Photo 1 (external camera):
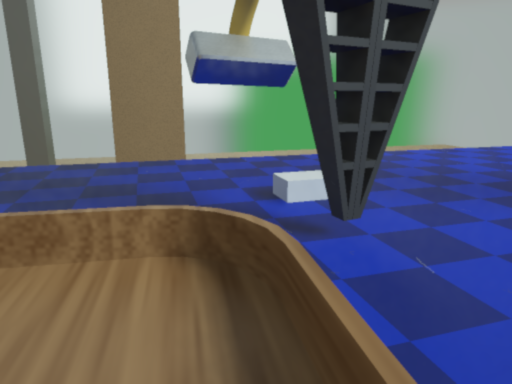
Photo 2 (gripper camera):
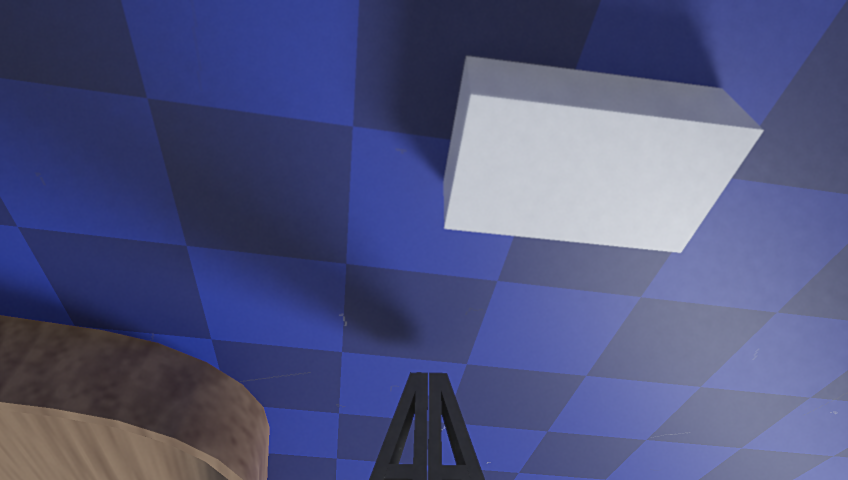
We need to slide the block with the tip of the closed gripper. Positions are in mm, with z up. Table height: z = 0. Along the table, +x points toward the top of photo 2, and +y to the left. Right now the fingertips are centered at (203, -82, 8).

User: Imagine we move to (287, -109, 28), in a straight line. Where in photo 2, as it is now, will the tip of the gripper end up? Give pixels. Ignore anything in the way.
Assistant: (733, 80)

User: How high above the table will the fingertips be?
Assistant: 28 mm

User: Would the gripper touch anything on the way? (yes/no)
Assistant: no
